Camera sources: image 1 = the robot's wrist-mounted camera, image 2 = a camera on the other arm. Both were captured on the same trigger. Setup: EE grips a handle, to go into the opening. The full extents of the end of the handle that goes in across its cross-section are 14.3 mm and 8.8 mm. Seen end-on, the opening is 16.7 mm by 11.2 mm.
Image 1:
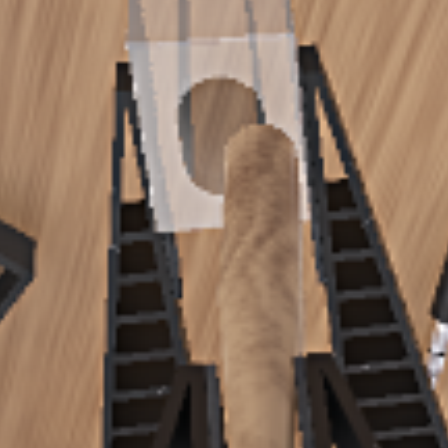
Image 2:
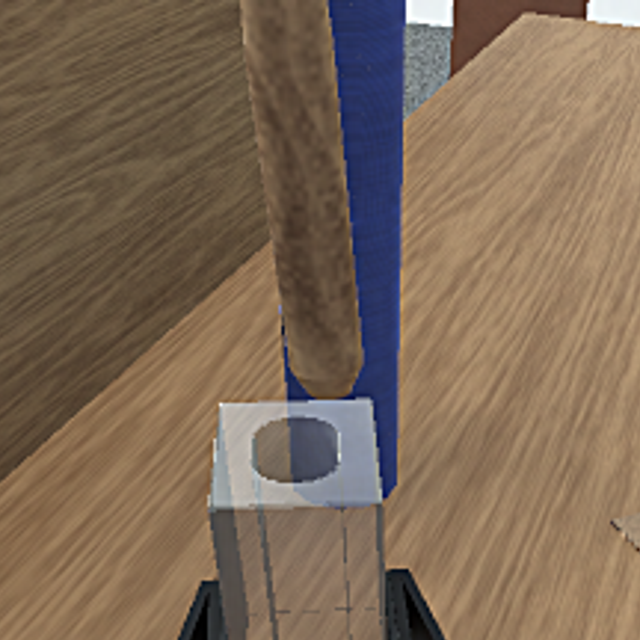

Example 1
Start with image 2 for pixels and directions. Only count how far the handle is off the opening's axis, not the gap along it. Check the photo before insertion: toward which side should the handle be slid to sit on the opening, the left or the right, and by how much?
The left, 4.8 mm
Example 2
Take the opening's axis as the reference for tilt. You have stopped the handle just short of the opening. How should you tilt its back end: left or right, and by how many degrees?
Right, 3°
